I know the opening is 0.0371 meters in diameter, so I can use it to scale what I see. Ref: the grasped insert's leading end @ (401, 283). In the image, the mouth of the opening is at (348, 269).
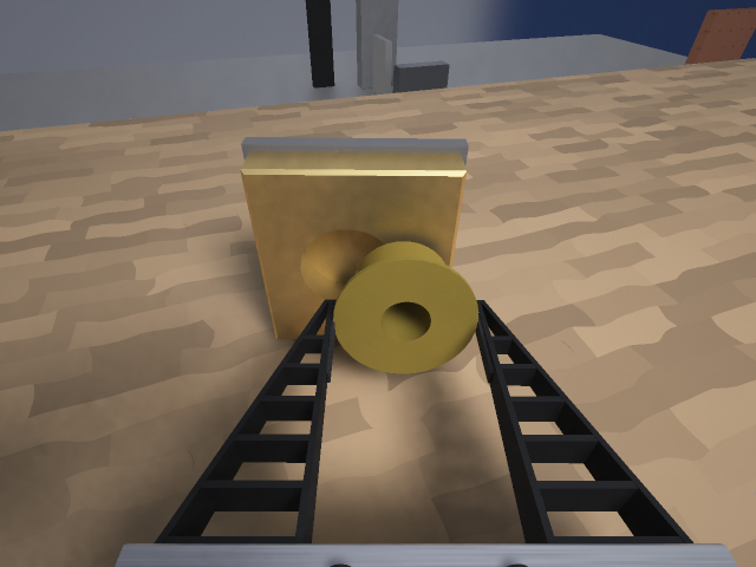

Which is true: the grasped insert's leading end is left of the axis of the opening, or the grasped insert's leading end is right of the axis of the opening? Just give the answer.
Right
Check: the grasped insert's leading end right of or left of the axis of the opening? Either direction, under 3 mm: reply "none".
Right
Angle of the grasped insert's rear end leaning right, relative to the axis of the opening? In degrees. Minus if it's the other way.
1
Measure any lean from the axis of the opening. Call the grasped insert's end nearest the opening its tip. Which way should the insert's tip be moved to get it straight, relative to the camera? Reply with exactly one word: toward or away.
toward
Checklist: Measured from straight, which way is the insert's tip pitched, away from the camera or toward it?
The tip is pitched 6° away from the camera.
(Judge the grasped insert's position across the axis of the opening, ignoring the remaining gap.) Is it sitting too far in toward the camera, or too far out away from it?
Too far out away from it
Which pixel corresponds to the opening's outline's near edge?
(346, 229)
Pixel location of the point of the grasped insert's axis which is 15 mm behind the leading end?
(404, 306)
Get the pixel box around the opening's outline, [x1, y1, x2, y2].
[300, 229, 395, 304]
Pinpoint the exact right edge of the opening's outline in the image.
(395, 270)
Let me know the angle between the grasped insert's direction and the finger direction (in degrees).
6°
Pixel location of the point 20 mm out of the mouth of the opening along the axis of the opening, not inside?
(345, 304)
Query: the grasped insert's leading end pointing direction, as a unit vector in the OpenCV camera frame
[-0.01, -0.56, 0.83]
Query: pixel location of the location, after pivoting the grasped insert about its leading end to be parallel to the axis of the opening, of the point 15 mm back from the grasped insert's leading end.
(403, 310)
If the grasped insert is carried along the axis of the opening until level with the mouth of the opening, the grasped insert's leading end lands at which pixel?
(401, 274)
